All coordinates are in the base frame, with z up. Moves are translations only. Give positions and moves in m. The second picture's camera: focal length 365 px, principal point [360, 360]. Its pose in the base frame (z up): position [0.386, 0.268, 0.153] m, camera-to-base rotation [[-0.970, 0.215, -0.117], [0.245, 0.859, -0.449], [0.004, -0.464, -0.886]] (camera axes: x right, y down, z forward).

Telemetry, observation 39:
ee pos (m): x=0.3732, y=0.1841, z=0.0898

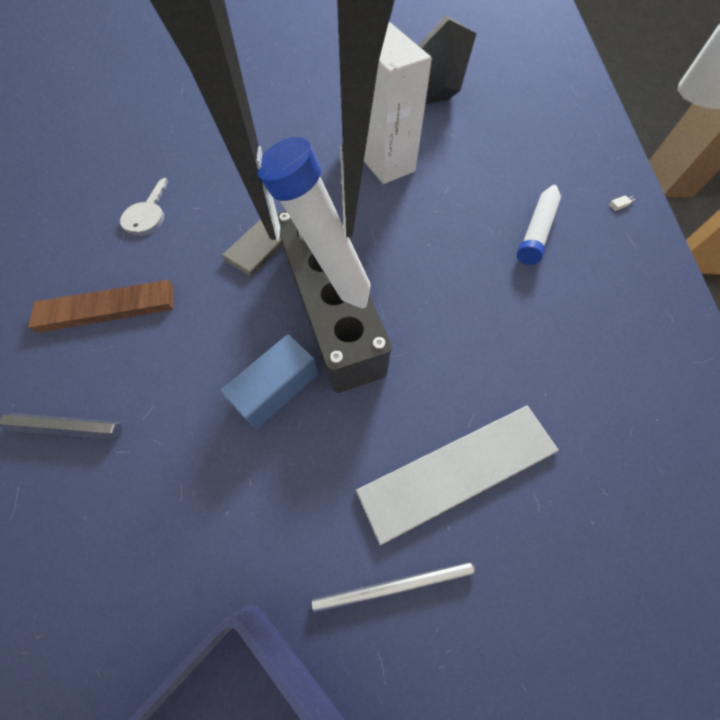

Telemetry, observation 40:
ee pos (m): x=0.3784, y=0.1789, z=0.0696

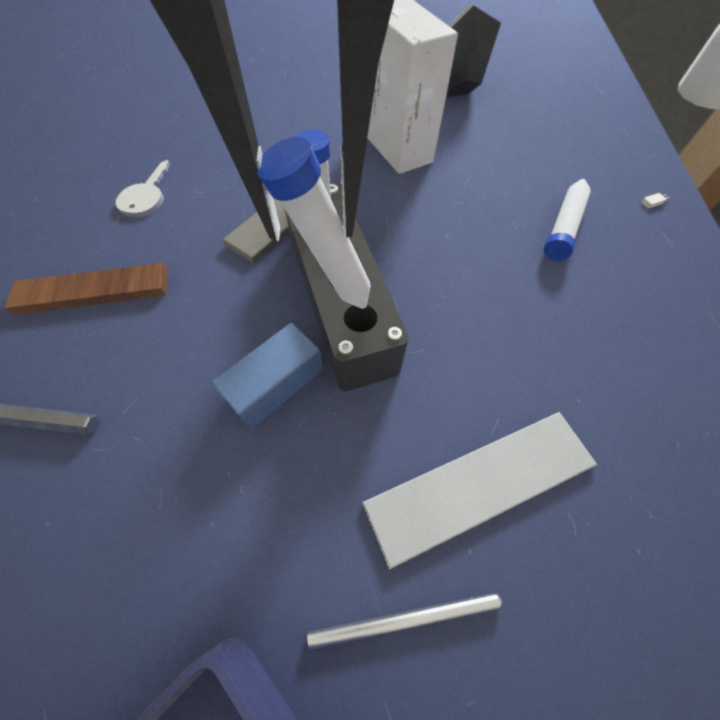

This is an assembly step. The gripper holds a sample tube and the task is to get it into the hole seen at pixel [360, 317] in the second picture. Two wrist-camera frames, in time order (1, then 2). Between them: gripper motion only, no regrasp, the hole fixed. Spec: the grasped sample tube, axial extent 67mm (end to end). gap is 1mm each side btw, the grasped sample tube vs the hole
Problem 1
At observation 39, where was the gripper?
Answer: x=0.3732, y=0.1841, z=0.0898

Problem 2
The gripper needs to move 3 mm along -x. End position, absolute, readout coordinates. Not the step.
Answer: x=0.3754, y=0.1789, z=0.0696
